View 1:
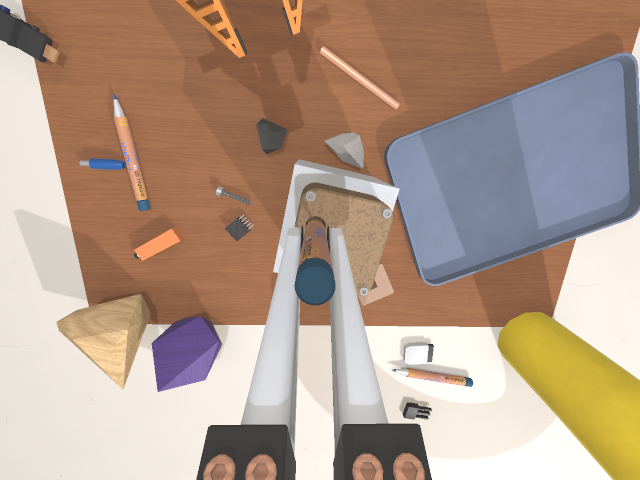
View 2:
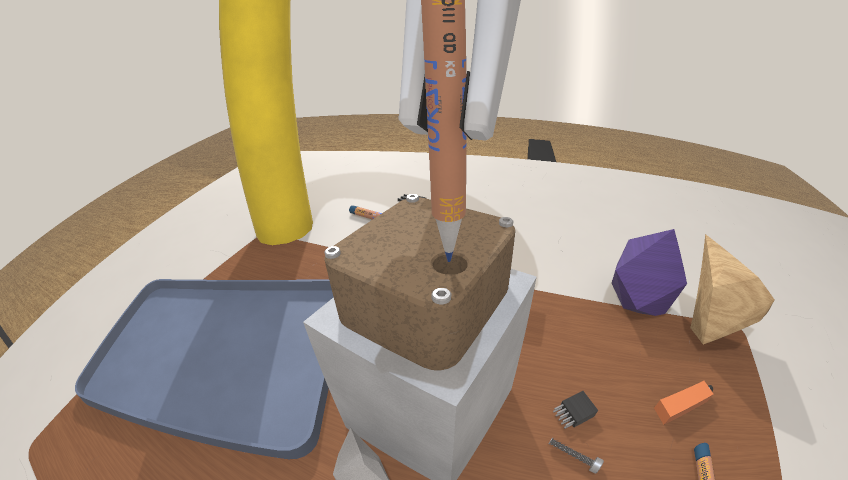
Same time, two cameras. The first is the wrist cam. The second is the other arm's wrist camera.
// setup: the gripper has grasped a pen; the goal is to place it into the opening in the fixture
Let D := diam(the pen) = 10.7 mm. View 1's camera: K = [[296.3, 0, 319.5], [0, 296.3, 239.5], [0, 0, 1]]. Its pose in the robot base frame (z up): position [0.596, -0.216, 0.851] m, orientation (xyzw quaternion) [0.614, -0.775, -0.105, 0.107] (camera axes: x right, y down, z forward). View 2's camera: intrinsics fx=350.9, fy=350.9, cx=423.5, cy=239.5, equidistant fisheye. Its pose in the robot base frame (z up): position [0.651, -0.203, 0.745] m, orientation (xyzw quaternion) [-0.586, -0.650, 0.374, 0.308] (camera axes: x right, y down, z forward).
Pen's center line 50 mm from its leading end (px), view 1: x=315, y=241
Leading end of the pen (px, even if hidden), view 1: x=315, y=224
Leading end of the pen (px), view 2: x=449, y=261

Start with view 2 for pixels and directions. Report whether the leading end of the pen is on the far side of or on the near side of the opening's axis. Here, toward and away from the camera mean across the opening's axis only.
Near side

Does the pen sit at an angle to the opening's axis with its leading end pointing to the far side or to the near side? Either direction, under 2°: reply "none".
Far side

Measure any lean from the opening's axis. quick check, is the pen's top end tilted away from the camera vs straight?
no
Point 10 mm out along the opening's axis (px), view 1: x=315, y=230
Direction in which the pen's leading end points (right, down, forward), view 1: [-0.02, -0.20, 0.98]
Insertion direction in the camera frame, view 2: [0.04, 0.85, 0.53]
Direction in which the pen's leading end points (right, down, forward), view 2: [0.05, 0.79, 0.61]

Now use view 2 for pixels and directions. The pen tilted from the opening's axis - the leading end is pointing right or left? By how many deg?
0°

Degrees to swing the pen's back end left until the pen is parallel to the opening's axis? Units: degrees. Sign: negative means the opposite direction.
0
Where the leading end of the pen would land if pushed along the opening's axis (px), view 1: x=315, y=223
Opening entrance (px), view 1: x=315, y=226
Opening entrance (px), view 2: x=450, y=262
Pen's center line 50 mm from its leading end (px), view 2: x=447, y=121
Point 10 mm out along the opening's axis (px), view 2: x=450, y=238
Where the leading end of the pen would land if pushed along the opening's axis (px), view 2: x=449, y=265
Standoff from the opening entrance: 1.9 mm

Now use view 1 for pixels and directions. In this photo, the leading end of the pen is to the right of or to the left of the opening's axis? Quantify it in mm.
Left, 0.1 mm
